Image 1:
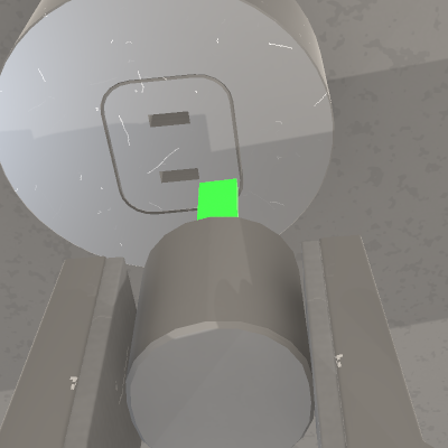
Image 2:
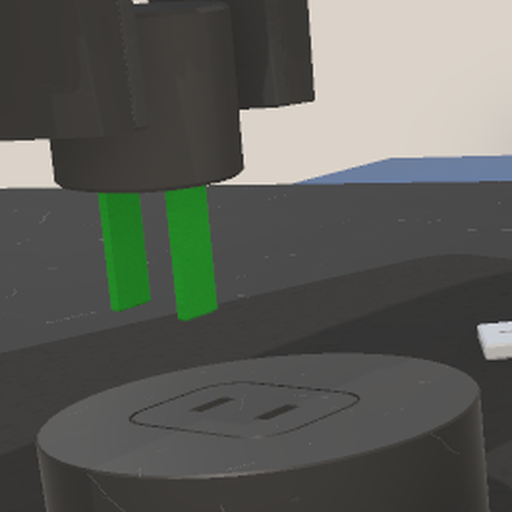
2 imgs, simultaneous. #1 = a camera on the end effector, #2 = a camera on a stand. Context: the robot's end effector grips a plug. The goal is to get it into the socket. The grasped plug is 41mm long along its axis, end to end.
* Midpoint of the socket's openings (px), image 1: (174,148)
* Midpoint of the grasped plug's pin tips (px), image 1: (223,214)
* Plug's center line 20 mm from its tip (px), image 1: (223,291)
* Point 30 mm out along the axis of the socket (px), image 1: (159,253)
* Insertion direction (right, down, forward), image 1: [-0.05, -0.50, 0.86]
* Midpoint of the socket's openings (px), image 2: (244,408)
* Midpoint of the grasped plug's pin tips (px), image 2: (164,311)
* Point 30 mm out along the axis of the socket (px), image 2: (219,202)
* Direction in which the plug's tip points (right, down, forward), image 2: [0.06, 0.95, 0.30]
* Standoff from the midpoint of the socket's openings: 16.1 mm
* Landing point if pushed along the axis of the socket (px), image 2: (178,422)
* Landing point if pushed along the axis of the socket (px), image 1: (225,161)
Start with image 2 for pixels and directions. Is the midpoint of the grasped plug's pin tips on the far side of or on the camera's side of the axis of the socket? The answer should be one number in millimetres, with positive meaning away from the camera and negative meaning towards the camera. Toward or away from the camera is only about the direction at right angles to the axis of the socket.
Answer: -3.4
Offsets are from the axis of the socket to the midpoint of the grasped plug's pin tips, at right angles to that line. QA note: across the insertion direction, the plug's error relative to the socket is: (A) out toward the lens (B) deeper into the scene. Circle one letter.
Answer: A
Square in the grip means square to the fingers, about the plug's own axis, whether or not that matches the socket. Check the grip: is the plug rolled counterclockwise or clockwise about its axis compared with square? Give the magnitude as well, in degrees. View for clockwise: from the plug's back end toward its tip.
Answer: 2 degrees counterclockwise
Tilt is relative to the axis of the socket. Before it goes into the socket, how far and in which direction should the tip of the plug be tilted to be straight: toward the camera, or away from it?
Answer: 3° toward the camera
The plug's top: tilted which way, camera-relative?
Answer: Toward the camera.
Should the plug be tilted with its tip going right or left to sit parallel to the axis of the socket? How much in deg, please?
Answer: 1 degree right
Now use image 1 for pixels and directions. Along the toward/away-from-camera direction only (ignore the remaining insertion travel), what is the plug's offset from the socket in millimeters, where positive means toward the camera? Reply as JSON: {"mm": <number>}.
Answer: {"mm": -2.3}
